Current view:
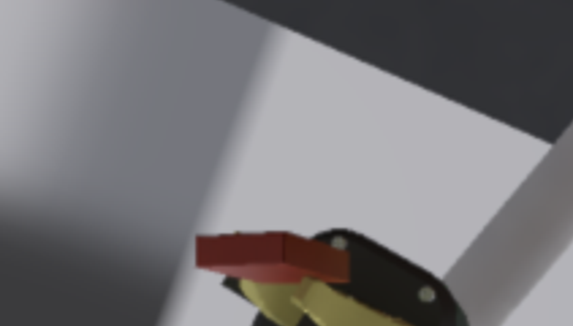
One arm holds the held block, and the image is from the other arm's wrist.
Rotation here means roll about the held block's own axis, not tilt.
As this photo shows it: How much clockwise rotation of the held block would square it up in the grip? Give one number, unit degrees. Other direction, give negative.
31
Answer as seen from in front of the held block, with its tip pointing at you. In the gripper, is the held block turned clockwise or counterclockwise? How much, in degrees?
counterclockwise, 31°
